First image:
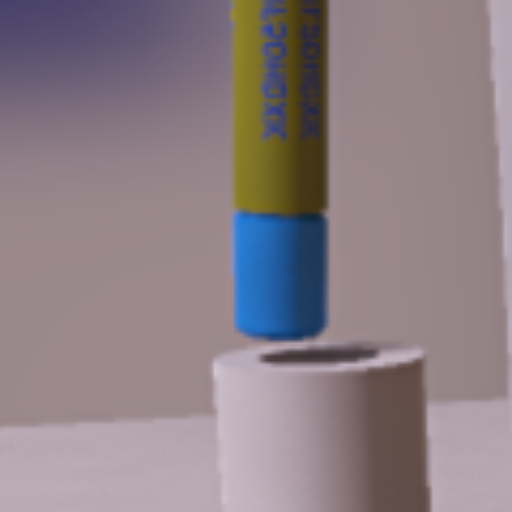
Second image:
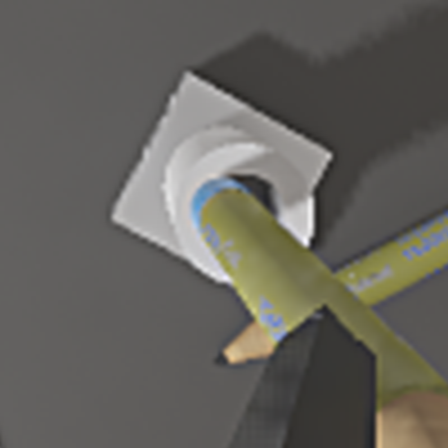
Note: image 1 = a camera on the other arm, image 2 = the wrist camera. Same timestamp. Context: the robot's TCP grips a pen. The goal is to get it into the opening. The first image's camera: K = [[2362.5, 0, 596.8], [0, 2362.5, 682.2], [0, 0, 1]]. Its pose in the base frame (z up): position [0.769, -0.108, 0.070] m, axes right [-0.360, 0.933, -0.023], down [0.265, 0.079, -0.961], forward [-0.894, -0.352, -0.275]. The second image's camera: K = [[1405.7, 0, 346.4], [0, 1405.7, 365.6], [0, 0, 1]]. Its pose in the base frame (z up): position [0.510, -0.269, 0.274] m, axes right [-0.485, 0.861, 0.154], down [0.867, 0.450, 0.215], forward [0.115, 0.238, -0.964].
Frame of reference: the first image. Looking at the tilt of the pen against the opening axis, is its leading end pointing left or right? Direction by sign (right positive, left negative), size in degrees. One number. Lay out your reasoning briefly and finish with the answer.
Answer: Leading end at (280, 334)
30 mm back along its center line: (280, 68)
If it were straight, that would be at (265, 68)
The difference has a component of 15.2 px right
At about 8.95 px/mm, that's 15.2 / 8.95 = 1.7 mm
Its back end leans asin(1.7 / 30) = 3° that way, so its leading end points left
Answer: -3
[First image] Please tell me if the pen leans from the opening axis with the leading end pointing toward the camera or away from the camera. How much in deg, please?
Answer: 2° away
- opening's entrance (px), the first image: (319, 356)
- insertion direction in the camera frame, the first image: [0.02, 0.96, 0.28]
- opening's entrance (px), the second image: (244, 215)
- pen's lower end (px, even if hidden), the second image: (220, 208)
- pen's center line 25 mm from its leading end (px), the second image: (240, 232)
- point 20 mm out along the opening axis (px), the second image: (255, 229)
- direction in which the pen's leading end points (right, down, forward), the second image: [-0.21, -0.25, 0.94]
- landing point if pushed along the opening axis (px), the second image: (219, 207)
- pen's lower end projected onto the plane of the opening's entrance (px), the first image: (282, 356)
